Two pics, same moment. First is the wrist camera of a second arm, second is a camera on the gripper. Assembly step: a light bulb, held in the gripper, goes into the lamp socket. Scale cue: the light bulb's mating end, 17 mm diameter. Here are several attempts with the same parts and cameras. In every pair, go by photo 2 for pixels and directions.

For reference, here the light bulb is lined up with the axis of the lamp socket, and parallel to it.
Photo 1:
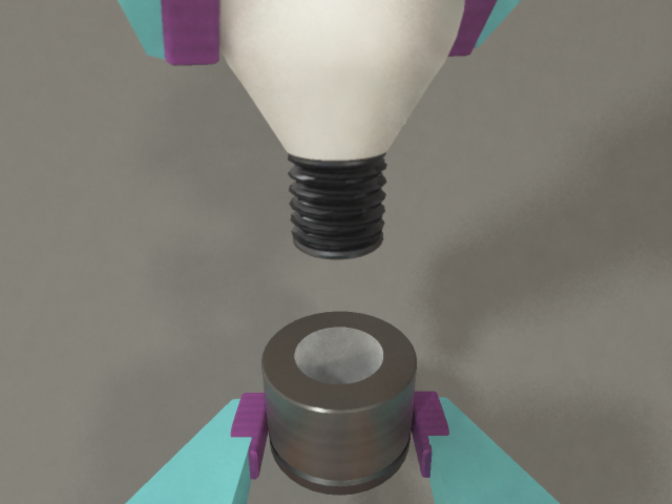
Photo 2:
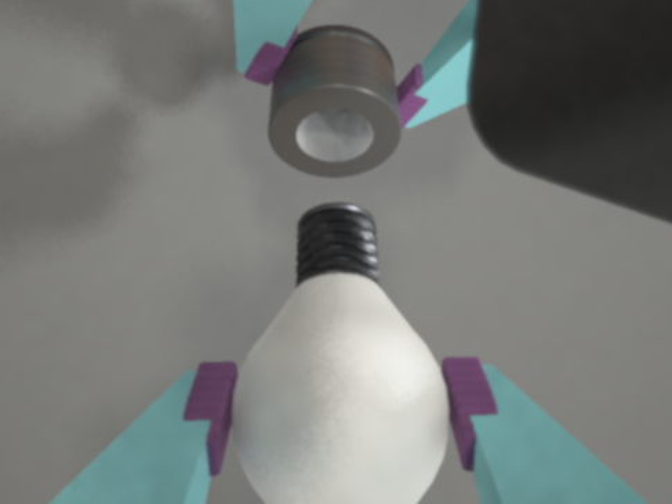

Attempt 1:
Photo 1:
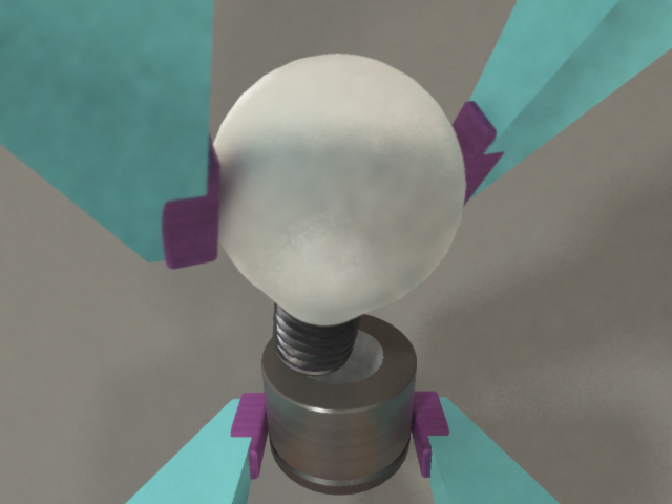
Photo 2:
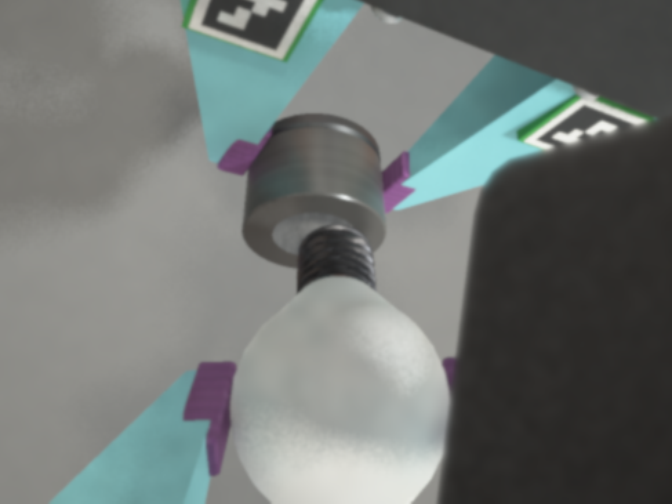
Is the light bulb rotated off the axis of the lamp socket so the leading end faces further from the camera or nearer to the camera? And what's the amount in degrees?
19° further
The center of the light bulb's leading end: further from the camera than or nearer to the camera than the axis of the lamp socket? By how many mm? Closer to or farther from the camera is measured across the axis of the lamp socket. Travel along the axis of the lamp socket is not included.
2.5 mm further
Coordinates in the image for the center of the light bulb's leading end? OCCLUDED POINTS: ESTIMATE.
(335, 252)

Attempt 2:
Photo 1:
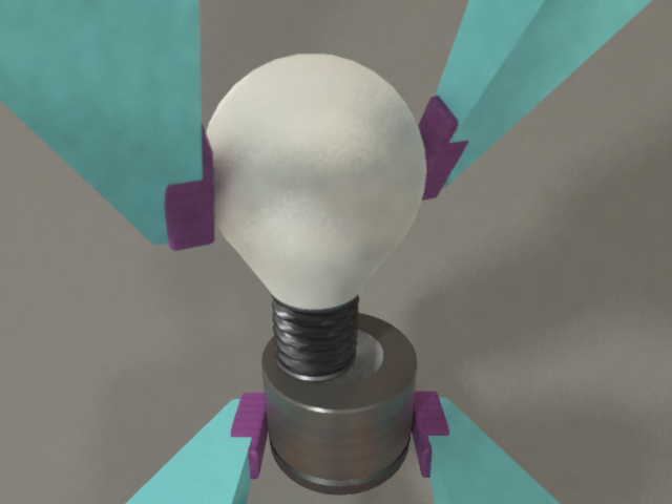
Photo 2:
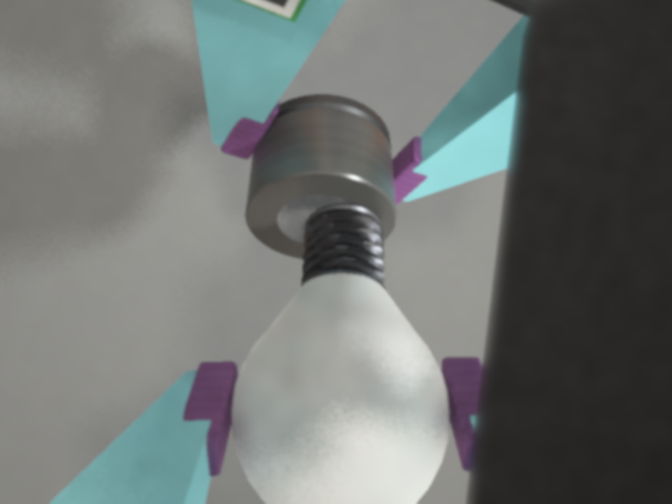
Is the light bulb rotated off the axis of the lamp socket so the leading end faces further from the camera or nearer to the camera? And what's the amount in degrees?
0°
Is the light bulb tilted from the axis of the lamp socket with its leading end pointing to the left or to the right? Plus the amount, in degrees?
1° right
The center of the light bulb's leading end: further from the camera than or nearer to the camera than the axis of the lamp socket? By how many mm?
0.7 mm further
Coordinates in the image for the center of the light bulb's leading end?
(344, 225)

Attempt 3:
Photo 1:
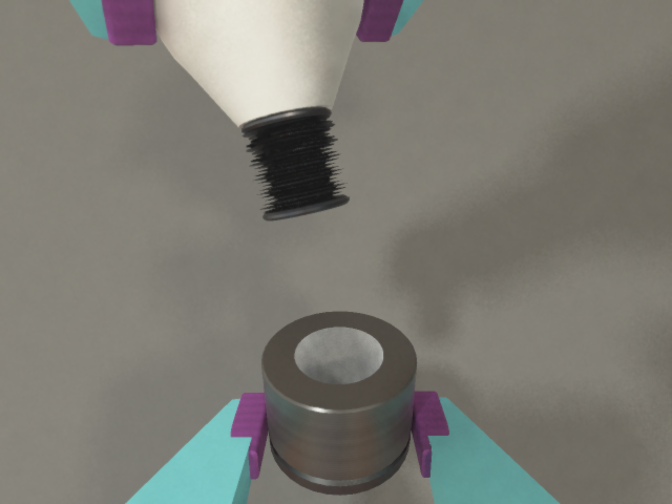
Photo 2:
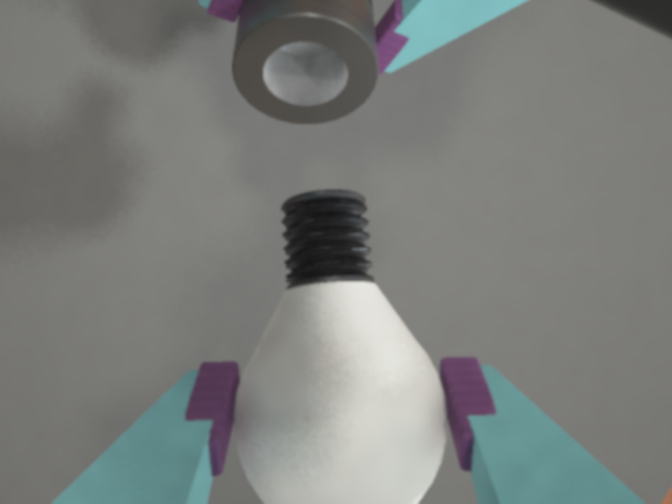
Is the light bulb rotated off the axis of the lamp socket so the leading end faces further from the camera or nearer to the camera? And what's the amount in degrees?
19° nearer
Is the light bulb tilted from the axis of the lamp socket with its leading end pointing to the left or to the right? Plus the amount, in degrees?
4° left
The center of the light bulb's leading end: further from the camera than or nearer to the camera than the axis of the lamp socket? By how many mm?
5.2 mm further
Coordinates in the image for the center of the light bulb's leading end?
(323, 201)
